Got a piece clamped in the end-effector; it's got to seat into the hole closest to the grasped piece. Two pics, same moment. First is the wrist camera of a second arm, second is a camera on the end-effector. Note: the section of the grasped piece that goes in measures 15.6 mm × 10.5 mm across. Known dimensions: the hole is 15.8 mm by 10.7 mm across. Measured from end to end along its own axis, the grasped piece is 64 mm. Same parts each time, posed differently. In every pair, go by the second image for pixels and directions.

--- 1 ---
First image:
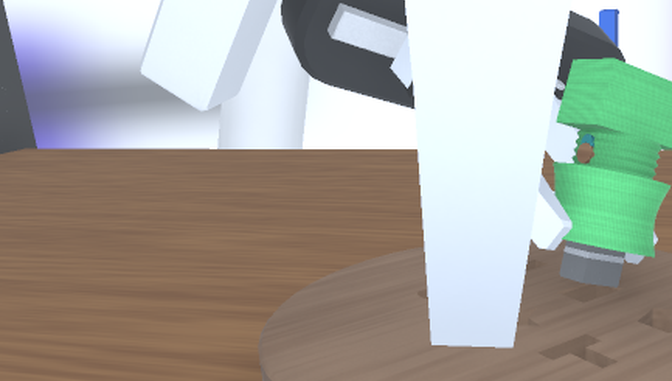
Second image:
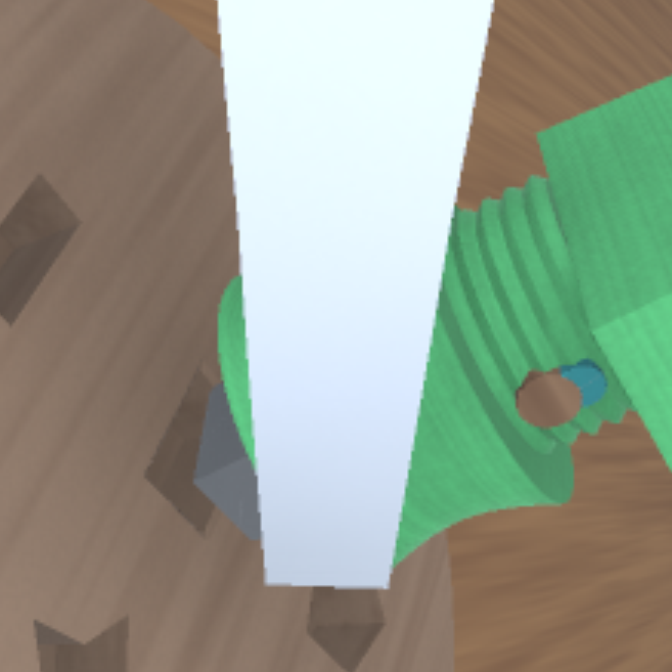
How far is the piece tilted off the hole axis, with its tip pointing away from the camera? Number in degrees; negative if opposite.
-12

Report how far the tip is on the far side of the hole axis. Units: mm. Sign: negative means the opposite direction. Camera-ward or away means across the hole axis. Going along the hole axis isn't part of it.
-0.5

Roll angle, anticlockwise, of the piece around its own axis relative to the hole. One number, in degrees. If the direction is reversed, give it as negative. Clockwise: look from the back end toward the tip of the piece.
-1

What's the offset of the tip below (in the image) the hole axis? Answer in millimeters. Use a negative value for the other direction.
+2.0

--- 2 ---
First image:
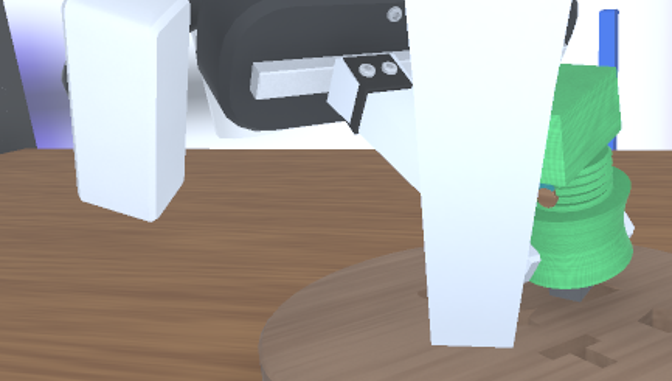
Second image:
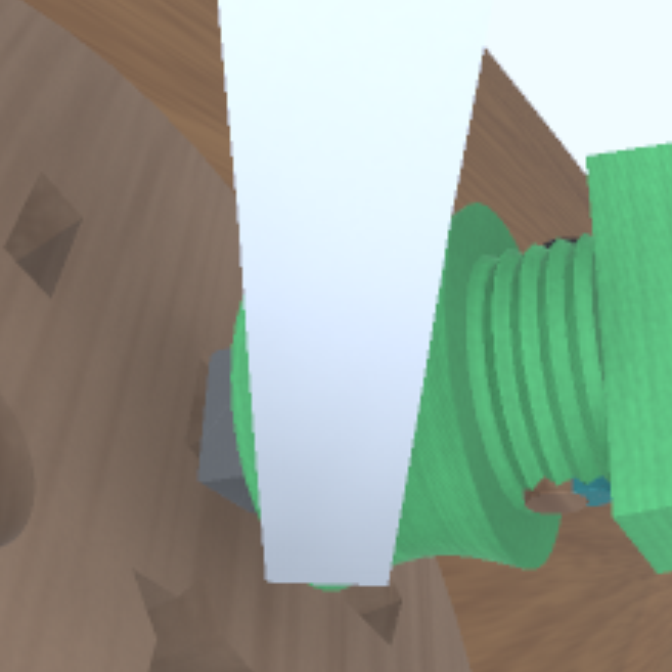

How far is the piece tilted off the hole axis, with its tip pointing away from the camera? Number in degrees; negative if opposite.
+6

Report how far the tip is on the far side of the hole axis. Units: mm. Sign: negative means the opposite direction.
-4.6

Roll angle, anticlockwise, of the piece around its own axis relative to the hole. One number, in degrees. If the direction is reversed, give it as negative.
+21

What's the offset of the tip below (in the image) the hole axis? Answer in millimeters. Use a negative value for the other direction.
+0.9

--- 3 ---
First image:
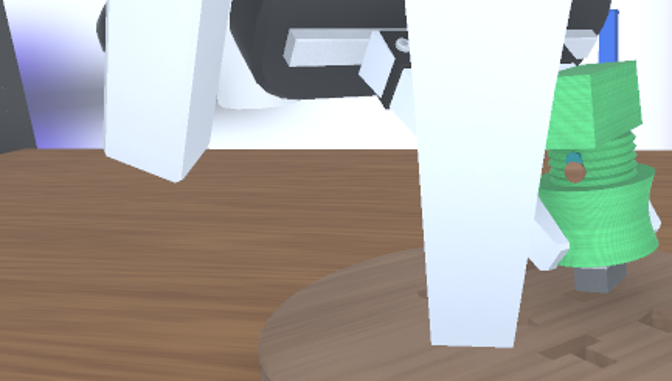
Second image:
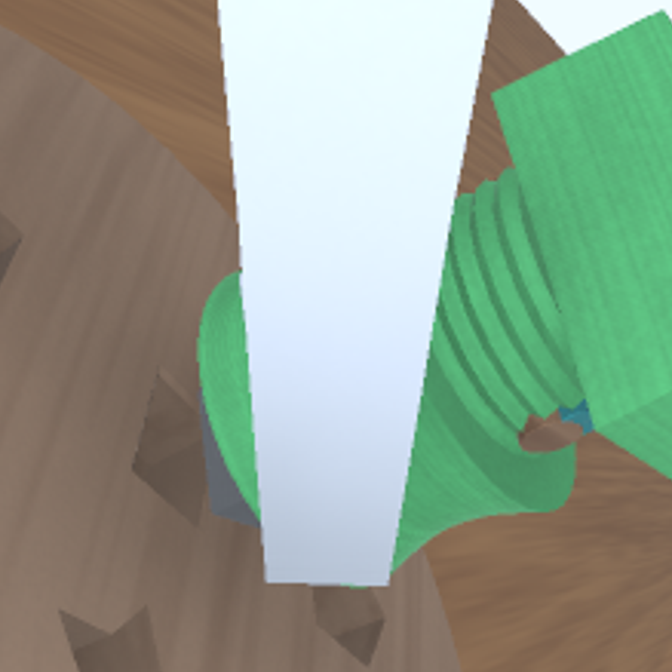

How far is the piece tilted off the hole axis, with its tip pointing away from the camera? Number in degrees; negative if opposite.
+4

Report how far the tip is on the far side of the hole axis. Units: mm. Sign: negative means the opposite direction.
+2.7

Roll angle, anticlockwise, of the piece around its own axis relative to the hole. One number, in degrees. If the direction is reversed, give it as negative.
+23

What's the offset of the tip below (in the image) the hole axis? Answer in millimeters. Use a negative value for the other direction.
+4.3
